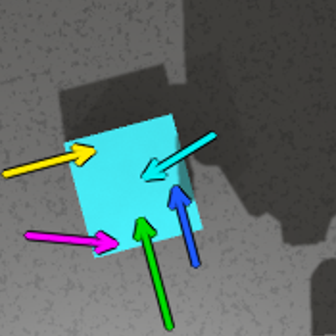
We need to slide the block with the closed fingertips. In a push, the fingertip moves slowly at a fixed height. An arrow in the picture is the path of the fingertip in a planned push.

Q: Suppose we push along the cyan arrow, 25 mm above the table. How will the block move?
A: It slides along with almost no turn.
